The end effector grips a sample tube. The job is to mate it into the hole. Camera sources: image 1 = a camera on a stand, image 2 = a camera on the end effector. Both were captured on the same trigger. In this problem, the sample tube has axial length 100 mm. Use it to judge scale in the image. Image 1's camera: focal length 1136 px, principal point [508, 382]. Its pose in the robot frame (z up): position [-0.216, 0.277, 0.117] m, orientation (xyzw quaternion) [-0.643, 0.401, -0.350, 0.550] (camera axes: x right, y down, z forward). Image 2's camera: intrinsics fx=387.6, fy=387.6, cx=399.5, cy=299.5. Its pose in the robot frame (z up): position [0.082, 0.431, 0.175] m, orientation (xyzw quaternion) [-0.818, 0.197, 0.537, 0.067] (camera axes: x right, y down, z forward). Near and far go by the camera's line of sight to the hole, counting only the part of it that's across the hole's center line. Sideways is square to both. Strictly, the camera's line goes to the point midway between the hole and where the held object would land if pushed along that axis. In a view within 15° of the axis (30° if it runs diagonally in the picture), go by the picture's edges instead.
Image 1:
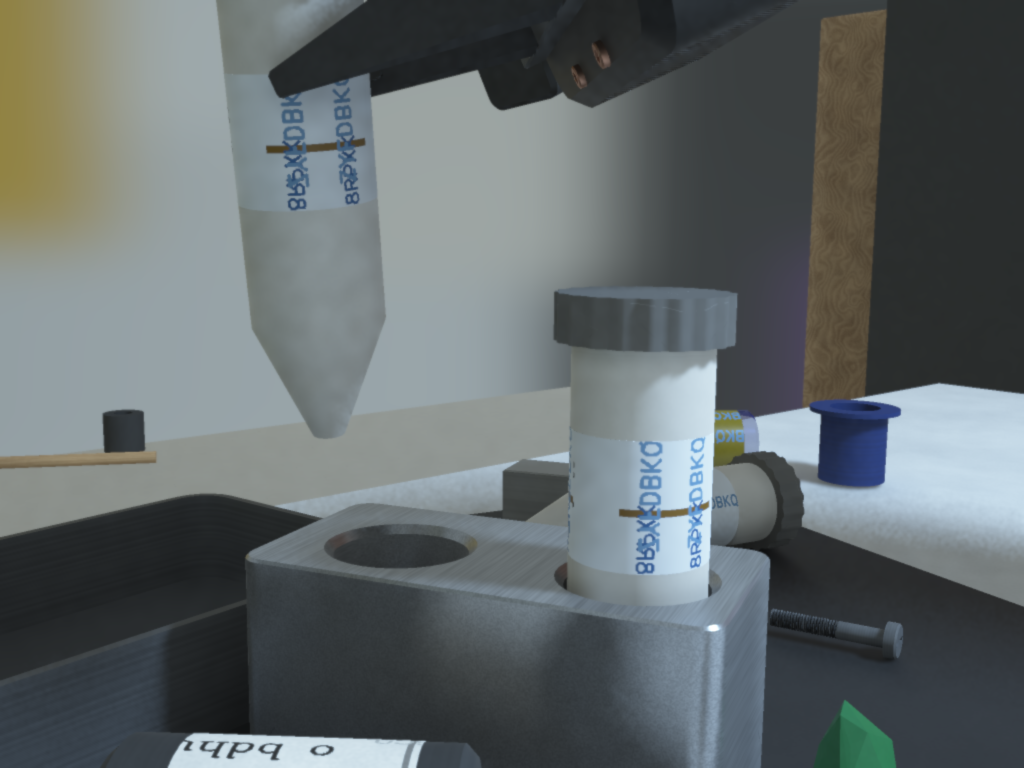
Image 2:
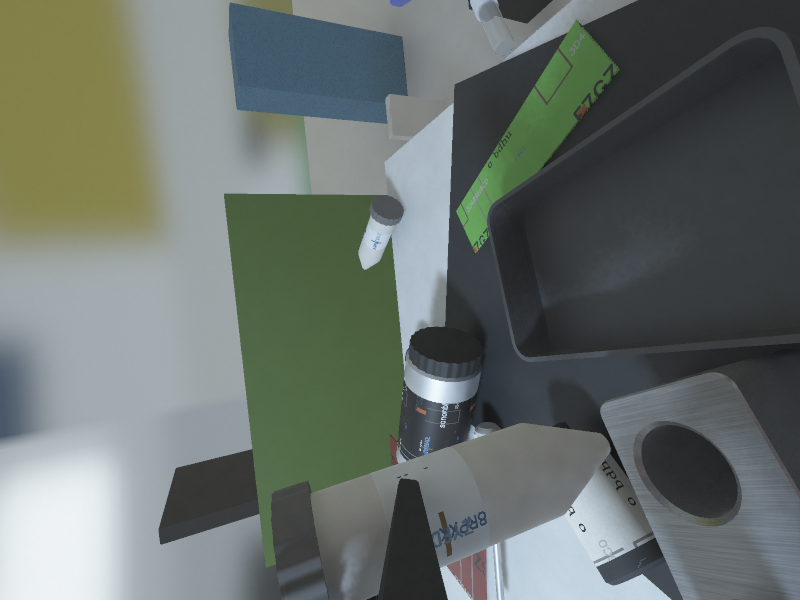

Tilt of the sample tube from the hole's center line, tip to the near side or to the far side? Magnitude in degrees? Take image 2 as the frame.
near side, 10.1°

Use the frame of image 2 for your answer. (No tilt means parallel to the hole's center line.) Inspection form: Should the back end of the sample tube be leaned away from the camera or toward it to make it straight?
The back end should be leaned 10.1° toward the camera.
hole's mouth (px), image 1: [401, 544]
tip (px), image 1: [329, 432]
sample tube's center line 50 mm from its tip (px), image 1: [308, 196]
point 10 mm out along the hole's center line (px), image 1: [401, 498]
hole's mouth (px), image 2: [681, 471]
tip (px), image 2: [601, 443]
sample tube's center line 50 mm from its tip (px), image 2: [462, 496]
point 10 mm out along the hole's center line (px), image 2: [662, 480]
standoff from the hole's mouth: 23.5 mm
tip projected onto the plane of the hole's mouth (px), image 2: [648, 426]
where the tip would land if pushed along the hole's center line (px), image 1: [330, 540]
